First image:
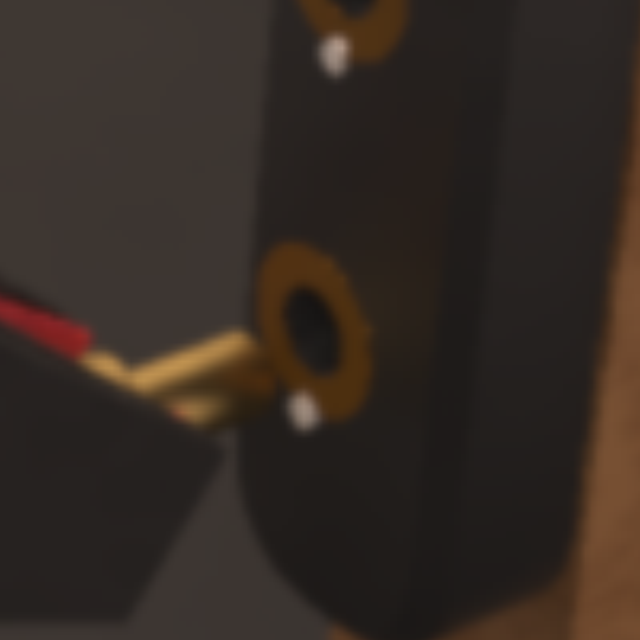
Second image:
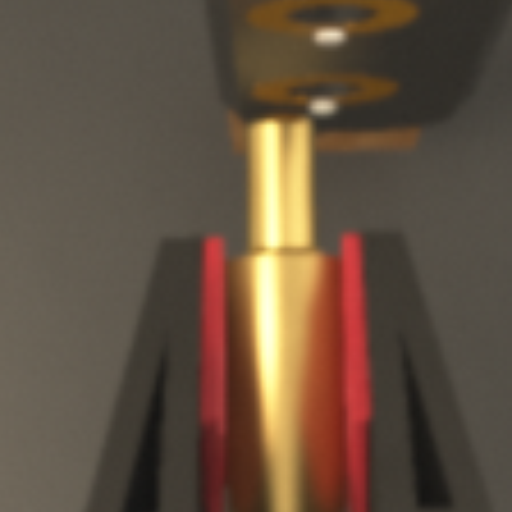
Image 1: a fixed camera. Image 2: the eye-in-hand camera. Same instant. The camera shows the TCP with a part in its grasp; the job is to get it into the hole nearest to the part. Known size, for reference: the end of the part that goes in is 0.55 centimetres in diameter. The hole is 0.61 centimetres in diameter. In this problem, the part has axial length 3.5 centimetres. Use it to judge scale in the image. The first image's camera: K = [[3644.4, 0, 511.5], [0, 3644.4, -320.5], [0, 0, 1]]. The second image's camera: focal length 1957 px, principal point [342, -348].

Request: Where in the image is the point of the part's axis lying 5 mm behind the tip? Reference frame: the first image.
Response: [193, 395]

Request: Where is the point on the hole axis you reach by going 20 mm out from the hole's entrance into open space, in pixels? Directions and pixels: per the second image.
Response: [333, 361]

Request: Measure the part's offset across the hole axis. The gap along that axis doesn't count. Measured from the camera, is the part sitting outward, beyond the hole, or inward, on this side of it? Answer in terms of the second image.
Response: Outward

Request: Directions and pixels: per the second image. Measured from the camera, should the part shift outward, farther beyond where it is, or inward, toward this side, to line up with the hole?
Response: Inward

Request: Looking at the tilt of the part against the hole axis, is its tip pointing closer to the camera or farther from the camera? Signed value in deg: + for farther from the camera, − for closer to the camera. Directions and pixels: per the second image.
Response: 0.0

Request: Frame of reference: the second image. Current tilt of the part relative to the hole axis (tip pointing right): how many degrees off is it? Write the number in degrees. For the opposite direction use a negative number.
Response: 0.0

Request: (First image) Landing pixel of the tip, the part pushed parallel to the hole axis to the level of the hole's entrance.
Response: [273, 364]

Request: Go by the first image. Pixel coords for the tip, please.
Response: [257, 370]

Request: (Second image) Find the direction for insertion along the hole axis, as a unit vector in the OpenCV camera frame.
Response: [-0.03, -0.92, 0.40]

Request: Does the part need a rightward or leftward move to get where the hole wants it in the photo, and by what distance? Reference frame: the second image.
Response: Rightward, 3.6 mm

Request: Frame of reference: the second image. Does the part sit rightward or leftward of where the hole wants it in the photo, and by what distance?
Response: Leftward, 3.6 mm

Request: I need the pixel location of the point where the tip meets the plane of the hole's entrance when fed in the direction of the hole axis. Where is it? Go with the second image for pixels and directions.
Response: [279, 102]

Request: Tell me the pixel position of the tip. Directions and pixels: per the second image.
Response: [279, 118]

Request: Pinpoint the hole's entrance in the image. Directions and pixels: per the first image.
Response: [313, 331]

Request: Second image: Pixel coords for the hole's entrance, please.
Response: [325, 90]

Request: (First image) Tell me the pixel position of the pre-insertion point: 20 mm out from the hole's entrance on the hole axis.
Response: [44, 434]
